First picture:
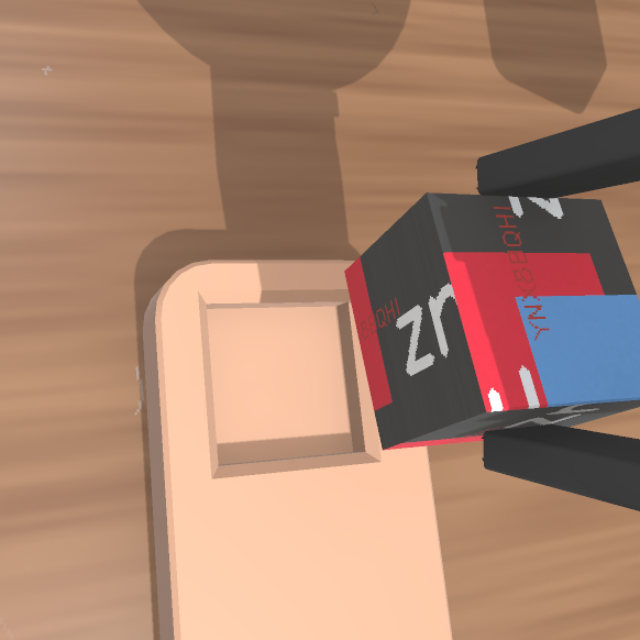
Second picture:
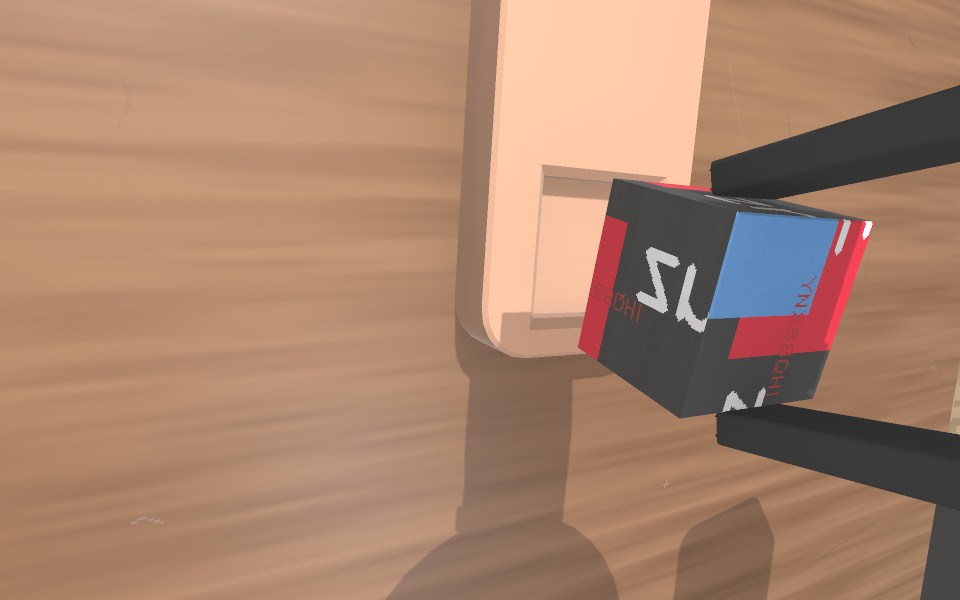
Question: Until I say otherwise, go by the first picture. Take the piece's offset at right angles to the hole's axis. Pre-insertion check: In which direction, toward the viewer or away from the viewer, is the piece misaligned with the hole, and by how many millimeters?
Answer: Away from the viewer, 11.7 mm
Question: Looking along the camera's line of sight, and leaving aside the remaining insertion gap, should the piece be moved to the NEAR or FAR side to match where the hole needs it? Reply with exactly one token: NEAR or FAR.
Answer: NEAR
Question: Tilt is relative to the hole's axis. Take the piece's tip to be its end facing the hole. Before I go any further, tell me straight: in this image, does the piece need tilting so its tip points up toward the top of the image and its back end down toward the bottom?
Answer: Yes
